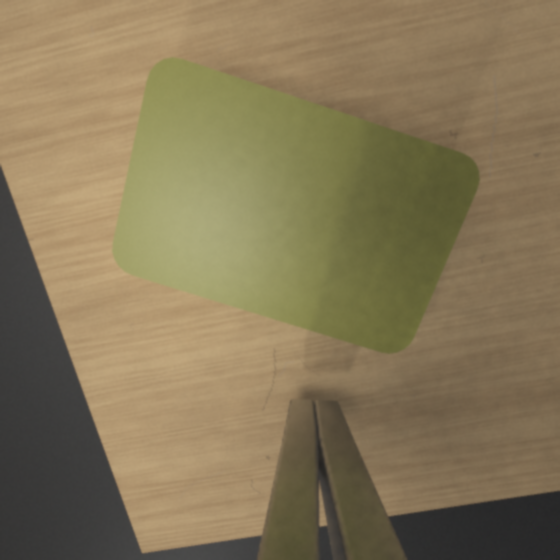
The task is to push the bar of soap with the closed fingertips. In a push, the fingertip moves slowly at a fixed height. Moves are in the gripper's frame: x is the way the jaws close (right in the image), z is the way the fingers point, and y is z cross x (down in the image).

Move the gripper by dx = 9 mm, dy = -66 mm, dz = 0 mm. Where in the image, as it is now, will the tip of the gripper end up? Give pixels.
[354, 217]

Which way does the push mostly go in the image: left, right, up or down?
up

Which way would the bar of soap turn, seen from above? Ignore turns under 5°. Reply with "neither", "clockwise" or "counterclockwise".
counterclockwise

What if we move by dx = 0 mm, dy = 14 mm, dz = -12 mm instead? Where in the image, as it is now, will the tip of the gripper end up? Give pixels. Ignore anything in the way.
[313, 479]

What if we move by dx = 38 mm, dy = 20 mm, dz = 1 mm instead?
[419, 468]
